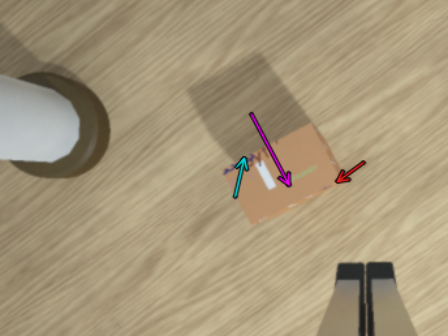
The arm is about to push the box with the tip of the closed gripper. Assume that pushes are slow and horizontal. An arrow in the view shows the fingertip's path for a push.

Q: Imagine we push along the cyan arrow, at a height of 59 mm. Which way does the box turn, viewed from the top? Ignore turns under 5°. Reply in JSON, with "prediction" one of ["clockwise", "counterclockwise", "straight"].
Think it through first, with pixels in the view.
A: The push goes from [235, 196] to [244, 158].
In the view, it goes mostly up.
The center of mass is at [293, 175].
The push's line passes left of the center of mass.
Pushing up, left of the center of mass, turns it clockwise.
Answer: {"prediction": "clockwise"}
